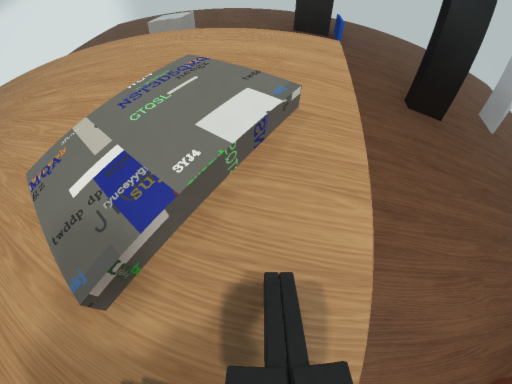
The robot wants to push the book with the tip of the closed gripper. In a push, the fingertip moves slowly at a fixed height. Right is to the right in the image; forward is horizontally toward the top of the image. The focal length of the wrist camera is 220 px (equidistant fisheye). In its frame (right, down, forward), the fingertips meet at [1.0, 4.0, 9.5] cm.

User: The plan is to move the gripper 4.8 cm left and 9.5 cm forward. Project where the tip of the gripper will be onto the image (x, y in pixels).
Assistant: [201, 134]

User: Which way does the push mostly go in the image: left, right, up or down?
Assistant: up

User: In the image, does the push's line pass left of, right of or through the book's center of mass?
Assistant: Right of it

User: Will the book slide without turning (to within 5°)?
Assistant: No
